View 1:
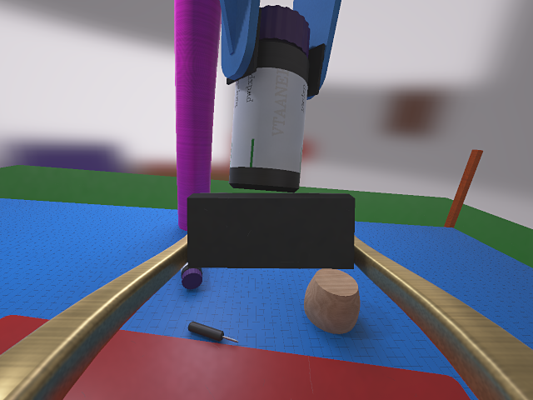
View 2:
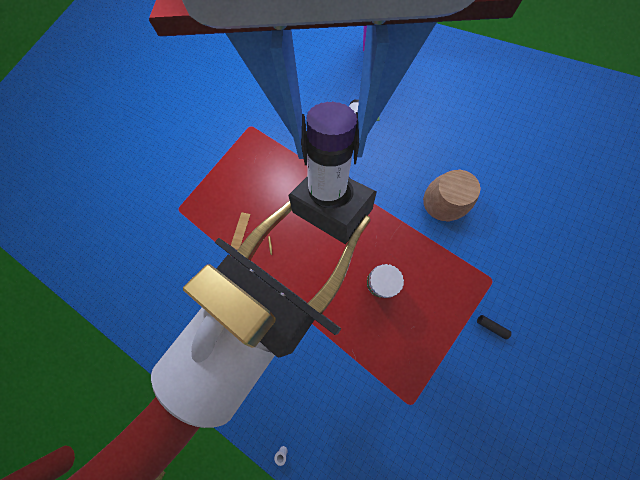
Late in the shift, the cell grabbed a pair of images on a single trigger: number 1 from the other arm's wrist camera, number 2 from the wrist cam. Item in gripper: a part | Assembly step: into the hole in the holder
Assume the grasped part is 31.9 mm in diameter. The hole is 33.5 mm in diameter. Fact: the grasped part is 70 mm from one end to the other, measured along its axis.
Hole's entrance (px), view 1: (269, 193)
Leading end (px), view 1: (263, 190)
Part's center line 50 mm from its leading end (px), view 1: (272, 78)
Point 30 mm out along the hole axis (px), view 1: (269, 128)
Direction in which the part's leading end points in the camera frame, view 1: [-0.08, 1.00, 0.04]
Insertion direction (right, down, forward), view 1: [0.00, 1.00, 0.04]
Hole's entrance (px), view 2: (332, 191)
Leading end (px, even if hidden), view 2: (327, 191)
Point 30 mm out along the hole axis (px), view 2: (331, 164)
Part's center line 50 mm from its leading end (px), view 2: (330, 144)
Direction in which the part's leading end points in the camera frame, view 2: [-0.01, 0.45, 0.89]
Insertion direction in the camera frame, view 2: [0.05, 0.49, 0.87]
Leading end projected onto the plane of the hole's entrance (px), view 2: (327, 192)
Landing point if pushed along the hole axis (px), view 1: (263, 193)
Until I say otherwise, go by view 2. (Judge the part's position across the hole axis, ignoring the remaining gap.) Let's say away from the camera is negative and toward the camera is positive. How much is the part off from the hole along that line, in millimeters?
+1.4 mm
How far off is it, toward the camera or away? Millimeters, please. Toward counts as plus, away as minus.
+1.4 mm
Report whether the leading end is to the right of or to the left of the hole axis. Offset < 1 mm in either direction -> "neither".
Left
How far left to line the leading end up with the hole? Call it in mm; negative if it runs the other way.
-4.2
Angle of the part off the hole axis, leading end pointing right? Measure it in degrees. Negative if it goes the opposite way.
-3
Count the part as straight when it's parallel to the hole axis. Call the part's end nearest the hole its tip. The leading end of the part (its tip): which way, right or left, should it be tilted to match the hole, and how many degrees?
Right, 3°
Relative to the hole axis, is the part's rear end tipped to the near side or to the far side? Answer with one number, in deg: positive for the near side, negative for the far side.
3
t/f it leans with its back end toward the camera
true
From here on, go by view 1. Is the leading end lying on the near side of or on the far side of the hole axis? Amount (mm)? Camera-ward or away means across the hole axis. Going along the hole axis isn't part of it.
Near side, 3.6 mm
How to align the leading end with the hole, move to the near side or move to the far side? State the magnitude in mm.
Far side, 3.6 mm
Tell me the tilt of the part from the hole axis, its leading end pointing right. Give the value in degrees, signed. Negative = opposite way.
-4
